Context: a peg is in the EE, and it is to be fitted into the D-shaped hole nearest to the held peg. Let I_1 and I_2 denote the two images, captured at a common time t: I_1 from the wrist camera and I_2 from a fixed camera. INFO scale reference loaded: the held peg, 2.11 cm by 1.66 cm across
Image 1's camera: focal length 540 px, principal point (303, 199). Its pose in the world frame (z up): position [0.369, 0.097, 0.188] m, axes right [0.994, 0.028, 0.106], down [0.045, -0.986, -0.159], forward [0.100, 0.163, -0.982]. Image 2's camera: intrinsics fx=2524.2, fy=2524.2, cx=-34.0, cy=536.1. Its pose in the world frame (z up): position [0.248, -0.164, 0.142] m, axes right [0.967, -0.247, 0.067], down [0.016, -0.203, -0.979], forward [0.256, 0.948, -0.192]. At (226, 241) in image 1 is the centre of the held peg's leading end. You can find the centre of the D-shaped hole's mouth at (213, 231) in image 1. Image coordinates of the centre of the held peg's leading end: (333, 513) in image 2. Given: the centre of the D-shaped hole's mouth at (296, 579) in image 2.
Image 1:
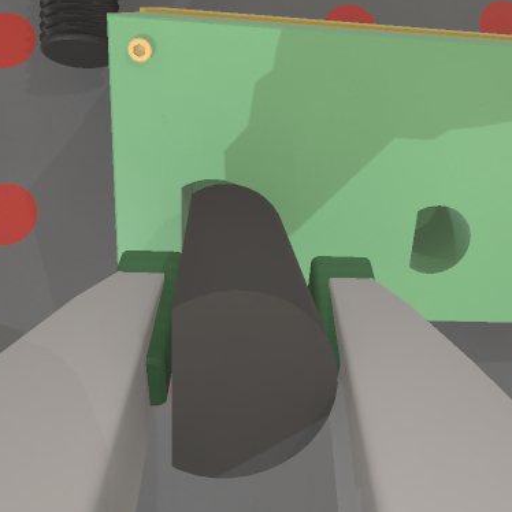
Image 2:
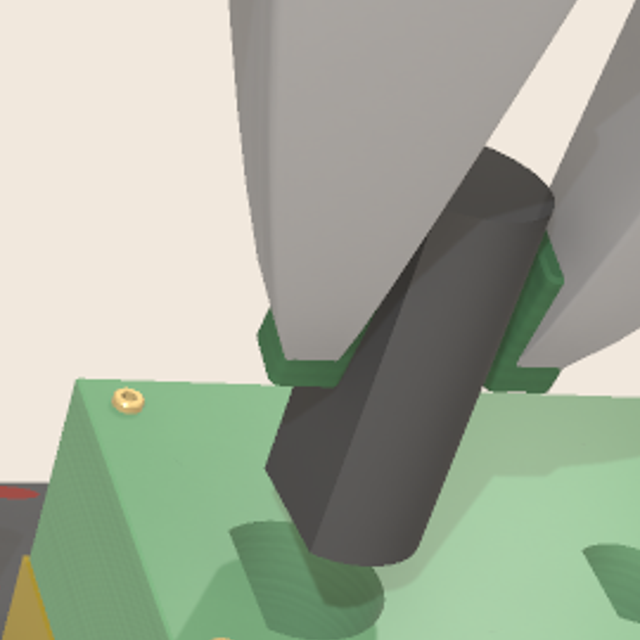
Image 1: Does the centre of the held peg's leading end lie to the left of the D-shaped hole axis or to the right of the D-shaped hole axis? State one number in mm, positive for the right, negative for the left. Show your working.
Leading end at (226, 241), D-shaped hole at (213, 231)
Gap along the axis ≈ 8.6 mm
Pushed straight in, it lands at (228, 223)
Its miss has a component of 13.3 px to the right
Scale that way ≈ 5.23 px/mm
Offset = 13.3 / 5.23 = 2.5 mm
Answer: +2.5

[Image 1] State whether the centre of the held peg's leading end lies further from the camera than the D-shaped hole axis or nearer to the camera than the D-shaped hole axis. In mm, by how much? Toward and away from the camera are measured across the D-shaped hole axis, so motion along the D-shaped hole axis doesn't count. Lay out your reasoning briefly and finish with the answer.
Image 1: leading end at (226, 241), D-shaped hole at (213, 231)
Image 2: leading end at (333, 513), D-shaped hole at (296, 579)
Let g be the gap along the axis, d the offset away from image 1's camera, and s the offset to the right in image 1
s ≈ 2.5 mm
In image 1 it looks 1.3 mm out along the axis: 0.4 g + 0.92 d - 0.03 s = 1.3
In image 2 it looks 8.7 mm out along the axis: 0.79 g - 0.57 d + 0.22 s = 8.7
Solving: g = 8.7 mm, d = -2.3 mm
Answer: Nearer, 2.3 mm

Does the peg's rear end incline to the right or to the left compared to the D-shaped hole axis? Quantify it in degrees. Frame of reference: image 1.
Right, 3°

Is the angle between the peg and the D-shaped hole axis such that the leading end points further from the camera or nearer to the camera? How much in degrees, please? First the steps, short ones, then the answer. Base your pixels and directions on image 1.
If it were straight, the peg would be seen about 24° from end-on
It's seen about 19° from end-on
Its rear end leans 24 - 19 = 5° nearer to the camera, so its leading end points further from the camera
Answer: Further, 5°
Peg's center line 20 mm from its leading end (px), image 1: (228, 287)
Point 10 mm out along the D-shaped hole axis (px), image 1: (209, 254)
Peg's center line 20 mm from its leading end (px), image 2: (387, 368)
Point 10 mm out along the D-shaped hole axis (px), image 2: (319, 514)
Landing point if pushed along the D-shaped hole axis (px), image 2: (314, 568)

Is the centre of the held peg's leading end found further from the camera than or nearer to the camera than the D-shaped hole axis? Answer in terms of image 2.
Further

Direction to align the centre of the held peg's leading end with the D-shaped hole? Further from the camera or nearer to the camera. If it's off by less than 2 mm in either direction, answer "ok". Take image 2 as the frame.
Nearer
